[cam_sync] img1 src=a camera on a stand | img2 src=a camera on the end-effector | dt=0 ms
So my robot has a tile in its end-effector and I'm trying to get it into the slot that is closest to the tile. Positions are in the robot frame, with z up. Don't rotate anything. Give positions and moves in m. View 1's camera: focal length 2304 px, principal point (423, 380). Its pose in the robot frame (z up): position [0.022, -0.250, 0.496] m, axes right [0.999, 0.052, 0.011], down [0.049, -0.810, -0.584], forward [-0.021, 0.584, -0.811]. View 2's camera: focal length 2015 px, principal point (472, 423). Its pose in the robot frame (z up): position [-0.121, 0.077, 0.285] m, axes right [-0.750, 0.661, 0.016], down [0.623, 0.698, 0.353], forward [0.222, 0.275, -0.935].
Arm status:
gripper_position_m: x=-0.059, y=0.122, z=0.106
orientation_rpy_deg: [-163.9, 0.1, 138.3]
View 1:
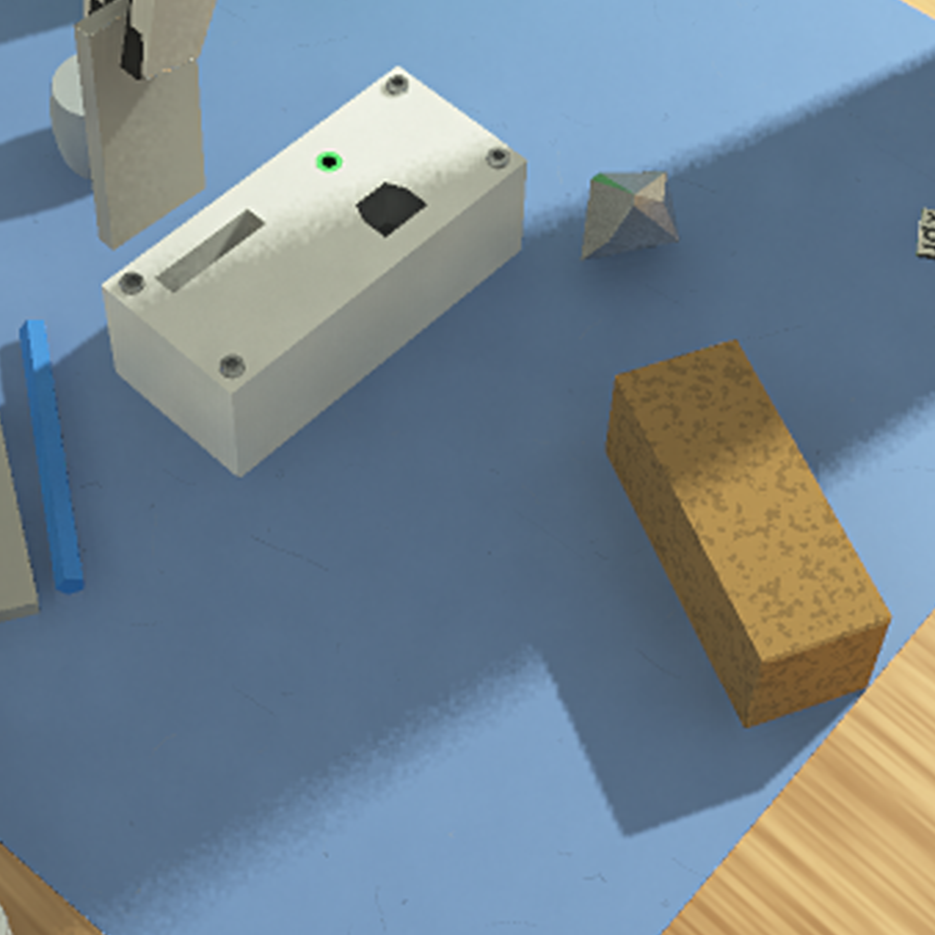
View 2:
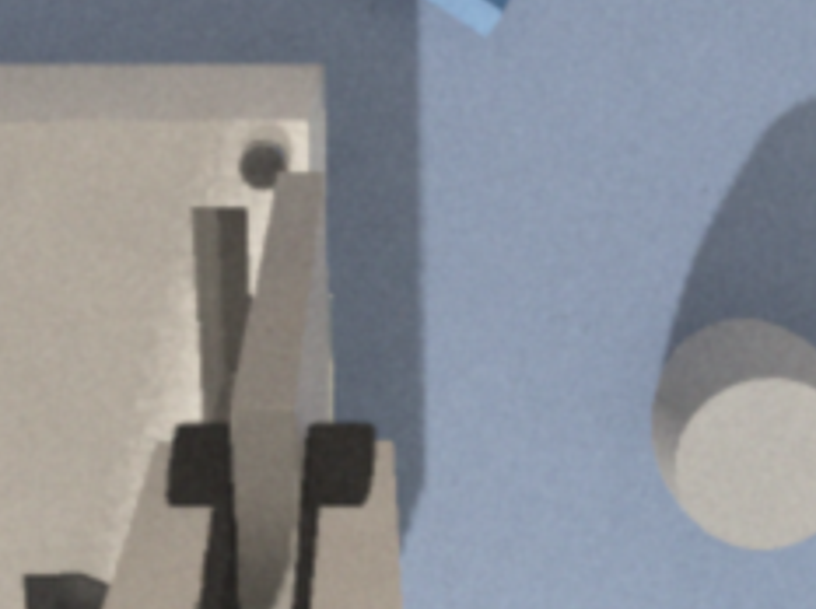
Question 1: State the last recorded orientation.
[-163.9, 0.1, 138.3]

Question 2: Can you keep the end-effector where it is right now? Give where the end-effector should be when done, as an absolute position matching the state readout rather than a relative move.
x=-0.059, y=0.122, z=0.106

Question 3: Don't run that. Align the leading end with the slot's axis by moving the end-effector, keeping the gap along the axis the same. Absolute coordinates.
x=-0.045, y=0.121, z=0.106
